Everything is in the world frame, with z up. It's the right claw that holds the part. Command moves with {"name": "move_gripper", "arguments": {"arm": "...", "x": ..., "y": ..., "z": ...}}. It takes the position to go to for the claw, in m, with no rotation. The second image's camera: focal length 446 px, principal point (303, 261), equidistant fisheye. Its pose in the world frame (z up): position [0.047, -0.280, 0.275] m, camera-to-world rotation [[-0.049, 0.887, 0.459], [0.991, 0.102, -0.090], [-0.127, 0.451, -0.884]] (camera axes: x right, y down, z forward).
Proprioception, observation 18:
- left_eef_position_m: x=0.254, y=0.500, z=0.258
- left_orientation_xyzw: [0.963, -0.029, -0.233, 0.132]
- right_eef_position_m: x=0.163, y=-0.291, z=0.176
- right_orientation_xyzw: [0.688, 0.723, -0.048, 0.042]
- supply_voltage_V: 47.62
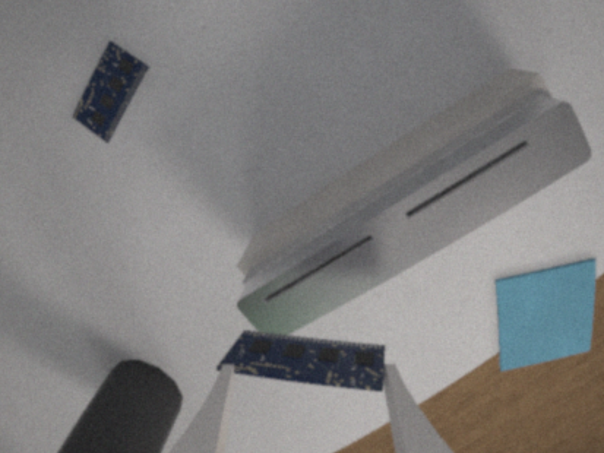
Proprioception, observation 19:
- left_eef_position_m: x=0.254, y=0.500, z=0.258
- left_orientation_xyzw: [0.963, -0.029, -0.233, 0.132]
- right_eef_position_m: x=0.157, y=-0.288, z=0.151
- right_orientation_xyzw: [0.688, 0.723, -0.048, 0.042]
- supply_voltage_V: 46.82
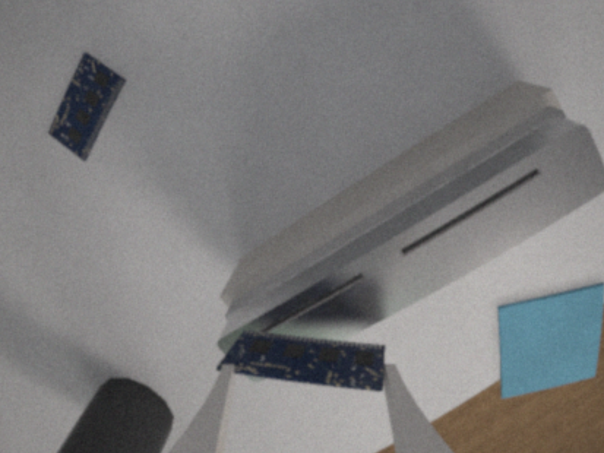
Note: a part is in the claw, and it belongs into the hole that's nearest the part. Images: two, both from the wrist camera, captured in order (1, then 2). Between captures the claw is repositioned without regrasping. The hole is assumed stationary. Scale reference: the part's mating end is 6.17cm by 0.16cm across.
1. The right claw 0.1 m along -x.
{"name": "move_gripper", "arguments": {"arm": "right", "x": 0.057, "y": -0.288, "z": 0.151}}
